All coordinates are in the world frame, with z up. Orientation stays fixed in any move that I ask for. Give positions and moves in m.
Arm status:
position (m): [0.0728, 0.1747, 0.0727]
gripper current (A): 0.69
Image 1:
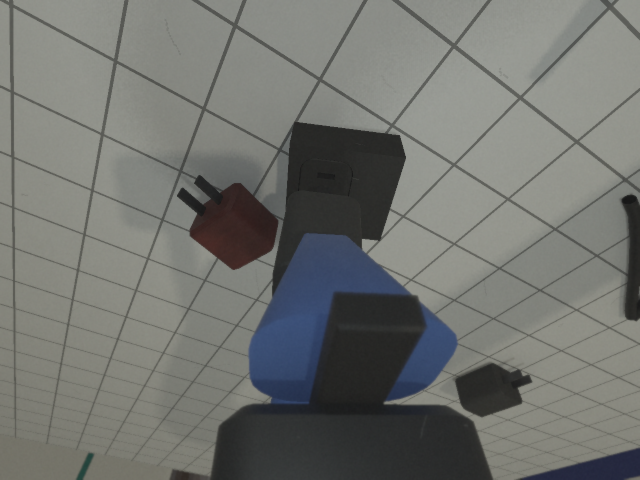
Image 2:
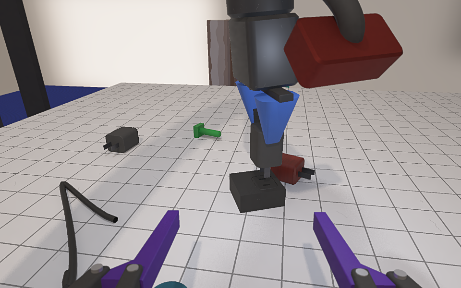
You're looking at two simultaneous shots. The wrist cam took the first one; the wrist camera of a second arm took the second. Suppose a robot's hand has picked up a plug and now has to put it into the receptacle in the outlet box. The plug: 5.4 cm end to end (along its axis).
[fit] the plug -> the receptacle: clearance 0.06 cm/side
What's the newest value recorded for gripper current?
0.69 A
